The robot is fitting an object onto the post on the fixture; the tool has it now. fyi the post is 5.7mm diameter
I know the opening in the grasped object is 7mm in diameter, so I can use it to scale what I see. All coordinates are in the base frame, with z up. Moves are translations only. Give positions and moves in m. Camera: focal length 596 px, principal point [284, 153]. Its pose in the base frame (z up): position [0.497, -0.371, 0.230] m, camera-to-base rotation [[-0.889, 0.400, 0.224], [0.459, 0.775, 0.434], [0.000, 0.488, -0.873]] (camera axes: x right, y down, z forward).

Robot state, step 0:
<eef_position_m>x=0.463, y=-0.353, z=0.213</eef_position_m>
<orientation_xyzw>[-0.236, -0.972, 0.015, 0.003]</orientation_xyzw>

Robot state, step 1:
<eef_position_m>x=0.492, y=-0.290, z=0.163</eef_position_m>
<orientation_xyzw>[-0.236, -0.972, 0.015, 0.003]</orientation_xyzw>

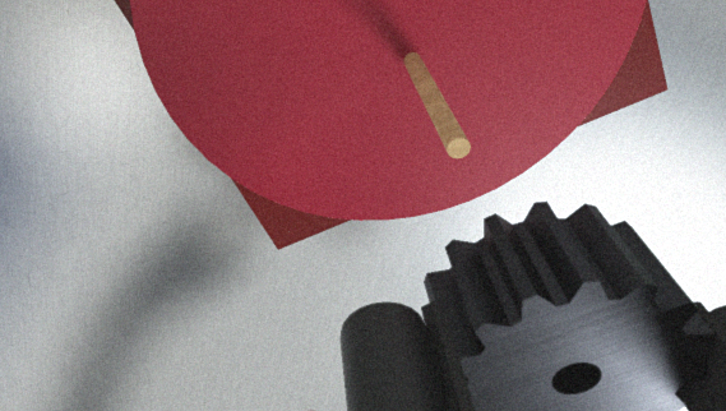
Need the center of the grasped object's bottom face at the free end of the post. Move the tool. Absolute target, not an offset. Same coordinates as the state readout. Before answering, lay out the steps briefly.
Now at x=0.492, y=-0.290, z=0.163
Move by x=0.000, y=0.001, z=-0.050
x: 0.492 + 0.000 = 0.492
y: -0.290 + 0.001 = -0.289
z: 0.163 - 0.050 = 0.113
=> x=0.492, y=-0.289, z=0.113

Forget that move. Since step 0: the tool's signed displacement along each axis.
x=0.029, y=0.063, z=-0.050

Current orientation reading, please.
[-0.236, -0.972, 0.015, 0.003]
